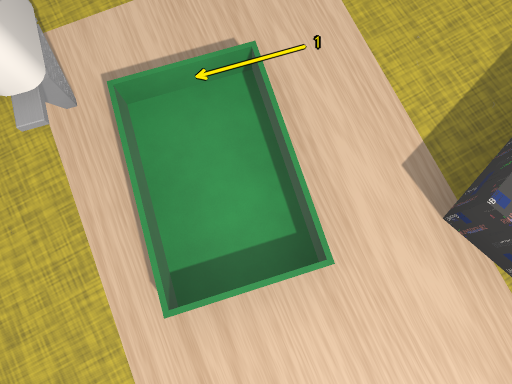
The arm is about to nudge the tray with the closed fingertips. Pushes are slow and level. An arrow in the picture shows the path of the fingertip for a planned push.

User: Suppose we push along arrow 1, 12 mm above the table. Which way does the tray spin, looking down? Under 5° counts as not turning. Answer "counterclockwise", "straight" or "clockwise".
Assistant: counterclockwise
